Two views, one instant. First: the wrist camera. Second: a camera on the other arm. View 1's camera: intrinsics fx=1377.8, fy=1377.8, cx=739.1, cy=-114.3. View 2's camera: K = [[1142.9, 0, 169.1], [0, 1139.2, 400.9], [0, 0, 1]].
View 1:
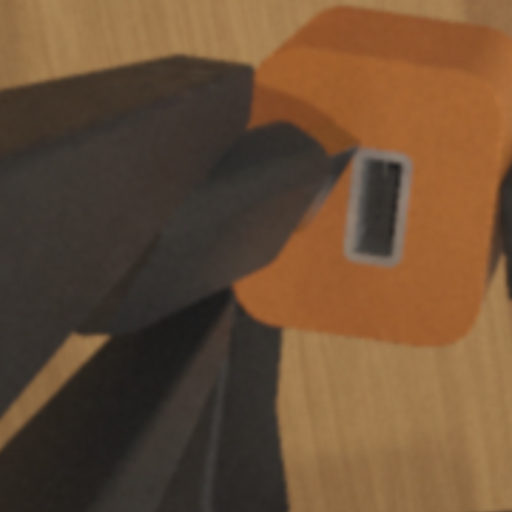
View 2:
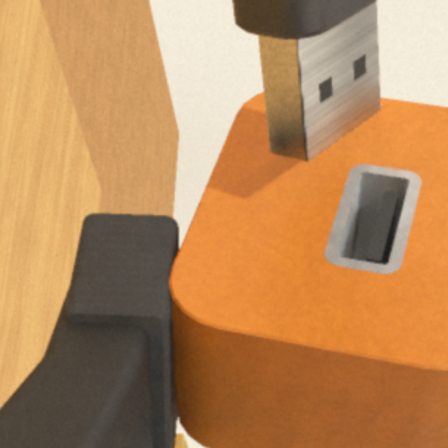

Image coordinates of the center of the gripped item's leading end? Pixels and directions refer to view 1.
(320,174)

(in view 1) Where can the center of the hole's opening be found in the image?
(377,207)

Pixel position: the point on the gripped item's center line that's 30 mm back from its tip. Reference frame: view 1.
(178,229)

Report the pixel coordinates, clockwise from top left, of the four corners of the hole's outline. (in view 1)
(363,156), (403,162), (392,258), (352,252)

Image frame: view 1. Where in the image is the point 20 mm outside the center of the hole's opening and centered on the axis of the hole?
(328,286)

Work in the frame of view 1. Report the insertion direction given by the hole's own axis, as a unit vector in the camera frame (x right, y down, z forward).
[0.00, -0.18, 0.98]

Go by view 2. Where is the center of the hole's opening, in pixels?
(374,216)

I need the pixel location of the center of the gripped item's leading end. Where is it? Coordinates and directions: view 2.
(326,132)

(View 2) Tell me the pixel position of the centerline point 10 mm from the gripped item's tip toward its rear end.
(319,28)

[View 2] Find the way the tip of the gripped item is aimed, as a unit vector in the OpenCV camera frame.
[0.15, 0.78, 0.61]

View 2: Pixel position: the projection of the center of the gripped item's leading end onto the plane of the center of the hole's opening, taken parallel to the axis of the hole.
(323,171)

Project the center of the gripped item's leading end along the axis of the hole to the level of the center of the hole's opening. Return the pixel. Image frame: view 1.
(332,159)

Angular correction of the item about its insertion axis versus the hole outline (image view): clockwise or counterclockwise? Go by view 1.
counterclockwise

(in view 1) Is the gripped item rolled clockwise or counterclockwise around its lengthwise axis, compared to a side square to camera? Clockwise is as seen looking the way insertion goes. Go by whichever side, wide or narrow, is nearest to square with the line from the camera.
counterclockwise

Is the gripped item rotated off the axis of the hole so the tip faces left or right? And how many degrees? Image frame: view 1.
right, 8 degrees

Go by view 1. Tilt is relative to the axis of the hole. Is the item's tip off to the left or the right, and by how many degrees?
The right, 8°

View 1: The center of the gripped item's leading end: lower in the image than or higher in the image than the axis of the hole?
higher

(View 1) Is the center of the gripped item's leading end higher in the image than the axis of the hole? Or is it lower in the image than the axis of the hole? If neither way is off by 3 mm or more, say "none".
higher

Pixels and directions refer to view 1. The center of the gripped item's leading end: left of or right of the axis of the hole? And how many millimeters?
left, 5.1 mm

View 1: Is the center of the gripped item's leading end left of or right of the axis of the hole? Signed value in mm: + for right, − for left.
-5.1

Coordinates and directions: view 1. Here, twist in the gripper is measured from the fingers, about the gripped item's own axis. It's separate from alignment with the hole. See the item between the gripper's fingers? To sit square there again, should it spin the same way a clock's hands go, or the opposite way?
It should spin the opposite way to a clock's hands, by 23°.

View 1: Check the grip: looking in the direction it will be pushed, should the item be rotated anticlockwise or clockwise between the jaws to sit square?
It should be rotated anticlockwise between the jaws.

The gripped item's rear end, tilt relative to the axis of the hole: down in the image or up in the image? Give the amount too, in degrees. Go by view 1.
up, 12 degrees

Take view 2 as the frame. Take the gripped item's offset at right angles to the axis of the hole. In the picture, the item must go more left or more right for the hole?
More right

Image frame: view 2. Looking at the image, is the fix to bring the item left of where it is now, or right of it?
The fix is to bring it right.
